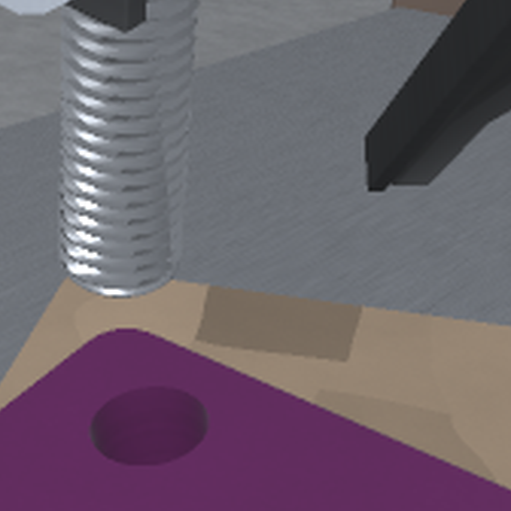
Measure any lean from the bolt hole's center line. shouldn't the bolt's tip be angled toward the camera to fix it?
yes
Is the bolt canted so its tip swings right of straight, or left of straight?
Left
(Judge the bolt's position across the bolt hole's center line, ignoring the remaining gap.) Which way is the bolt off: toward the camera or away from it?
Away from the camera, 2.1 mm.
